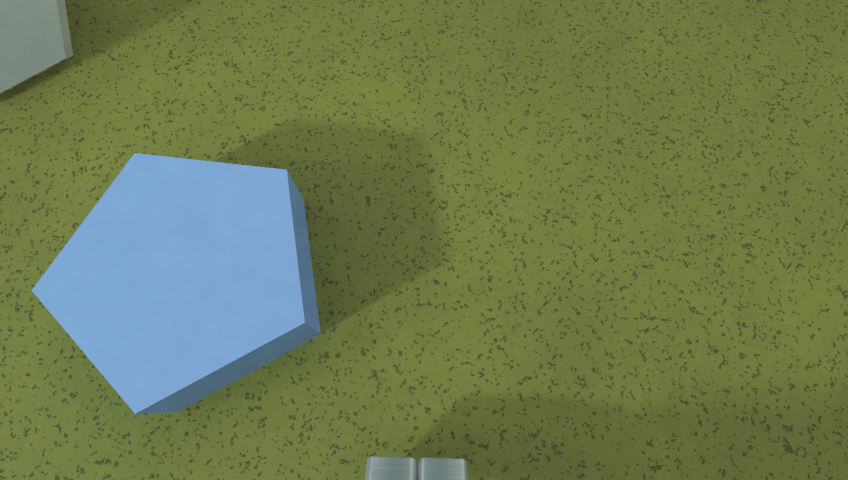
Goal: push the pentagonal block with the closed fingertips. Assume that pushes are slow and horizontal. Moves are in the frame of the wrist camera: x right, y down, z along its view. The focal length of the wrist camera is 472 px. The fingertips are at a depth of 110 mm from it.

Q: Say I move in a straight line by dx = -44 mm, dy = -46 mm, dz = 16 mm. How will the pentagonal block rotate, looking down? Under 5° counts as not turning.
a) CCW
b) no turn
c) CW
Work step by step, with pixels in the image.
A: The push goes from [416, 470] to [251, 268].
In the image, it goes mostly up.
The center of mass is at [197, 273].
The push's line passes right of the center of mass.
Pushing up, right of the center of mass, turns it counterclockwise.
Answer: a

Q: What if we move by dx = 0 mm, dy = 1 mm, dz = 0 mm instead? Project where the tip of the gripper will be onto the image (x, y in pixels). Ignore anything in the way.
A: [416, 476]

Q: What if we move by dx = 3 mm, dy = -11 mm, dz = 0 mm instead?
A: [430, 422]
